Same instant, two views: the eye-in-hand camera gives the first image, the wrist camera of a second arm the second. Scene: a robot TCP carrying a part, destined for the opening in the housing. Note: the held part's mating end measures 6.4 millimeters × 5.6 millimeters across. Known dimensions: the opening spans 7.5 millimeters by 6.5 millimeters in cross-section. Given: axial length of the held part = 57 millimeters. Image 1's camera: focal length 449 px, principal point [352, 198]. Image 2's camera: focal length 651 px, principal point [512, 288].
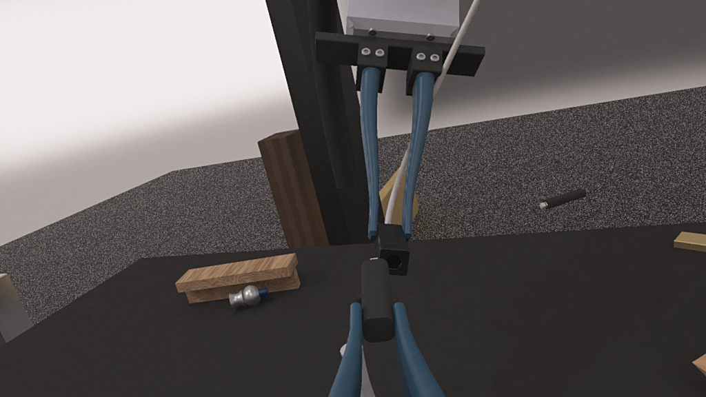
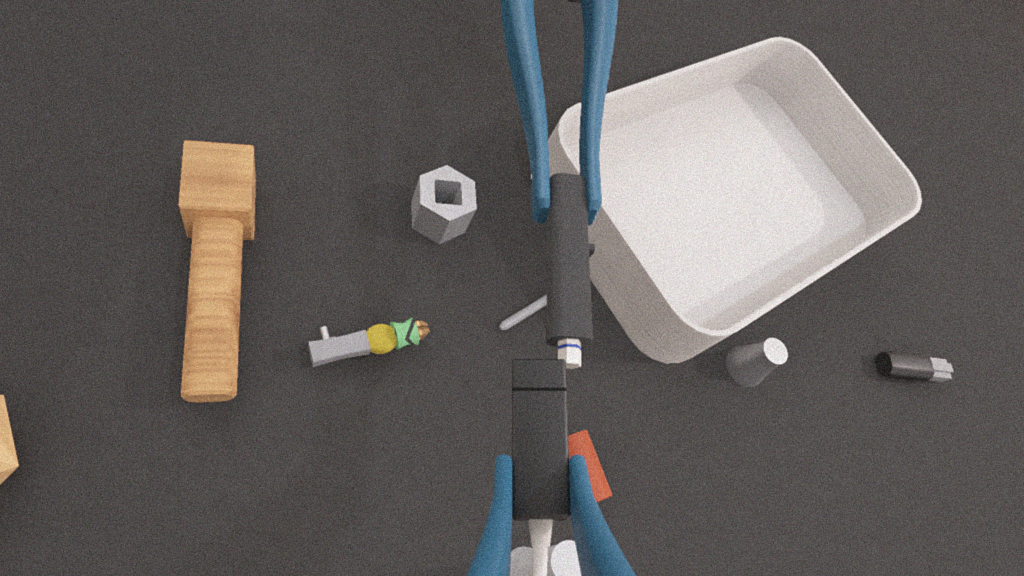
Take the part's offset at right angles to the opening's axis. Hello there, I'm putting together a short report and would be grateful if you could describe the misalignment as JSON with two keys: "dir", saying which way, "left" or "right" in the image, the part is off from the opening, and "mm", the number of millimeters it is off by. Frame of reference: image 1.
{"dir": "left", "mm": 9}
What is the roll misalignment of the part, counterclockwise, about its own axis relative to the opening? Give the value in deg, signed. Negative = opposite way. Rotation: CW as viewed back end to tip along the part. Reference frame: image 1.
13
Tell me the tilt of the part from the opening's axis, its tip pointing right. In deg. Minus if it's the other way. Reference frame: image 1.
1
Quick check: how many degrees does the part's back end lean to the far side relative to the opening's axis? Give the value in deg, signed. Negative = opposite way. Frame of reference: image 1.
0
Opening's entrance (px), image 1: [393, 262]
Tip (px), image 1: [374, 263]
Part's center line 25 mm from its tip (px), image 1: [376, 287]
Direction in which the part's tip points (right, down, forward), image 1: [0.02, -0.25, 0.97]
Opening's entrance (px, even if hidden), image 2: [538, 365]
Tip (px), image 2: [569, 365]
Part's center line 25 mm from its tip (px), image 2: [568, 279]
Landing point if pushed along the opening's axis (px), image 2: [569, 366]
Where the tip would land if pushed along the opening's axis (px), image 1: [374, 263]
